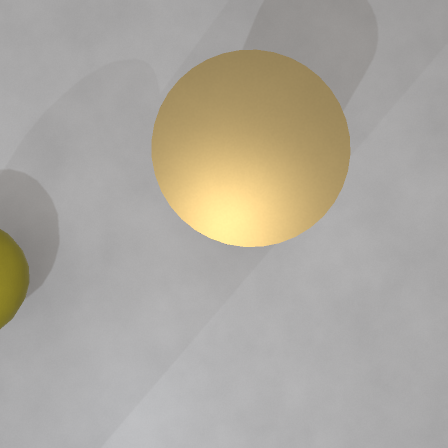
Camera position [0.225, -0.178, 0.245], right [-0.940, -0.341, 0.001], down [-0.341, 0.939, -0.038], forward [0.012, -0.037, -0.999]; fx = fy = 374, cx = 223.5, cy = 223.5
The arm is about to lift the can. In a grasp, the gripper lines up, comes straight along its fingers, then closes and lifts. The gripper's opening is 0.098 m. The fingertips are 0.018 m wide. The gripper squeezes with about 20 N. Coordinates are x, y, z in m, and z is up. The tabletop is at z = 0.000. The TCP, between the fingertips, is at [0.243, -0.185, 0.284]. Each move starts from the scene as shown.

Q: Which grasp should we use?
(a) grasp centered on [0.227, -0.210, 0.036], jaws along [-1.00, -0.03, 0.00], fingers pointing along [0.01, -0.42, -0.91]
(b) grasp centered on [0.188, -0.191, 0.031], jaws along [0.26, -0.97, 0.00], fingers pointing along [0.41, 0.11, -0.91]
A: (a)

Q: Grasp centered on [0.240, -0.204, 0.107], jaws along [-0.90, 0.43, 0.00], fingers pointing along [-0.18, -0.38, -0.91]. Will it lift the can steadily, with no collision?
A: Yes.

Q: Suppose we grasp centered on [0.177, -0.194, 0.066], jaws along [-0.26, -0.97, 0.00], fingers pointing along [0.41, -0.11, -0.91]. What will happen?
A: The fingers miss it, and close on air.

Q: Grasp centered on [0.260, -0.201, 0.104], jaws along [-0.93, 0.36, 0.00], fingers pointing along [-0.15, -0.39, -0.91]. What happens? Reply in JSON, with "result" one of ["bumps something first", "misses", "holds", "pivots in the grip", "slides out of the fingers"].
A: {"result": "bumps something first"}

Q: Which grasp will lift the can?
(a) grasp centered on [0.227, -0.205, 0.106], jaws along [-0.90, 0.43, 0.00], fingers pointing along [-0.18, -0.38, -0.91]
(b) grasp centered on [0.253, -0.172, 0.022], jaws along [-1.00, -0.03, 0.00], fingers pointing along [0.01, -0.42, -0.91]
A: (a)
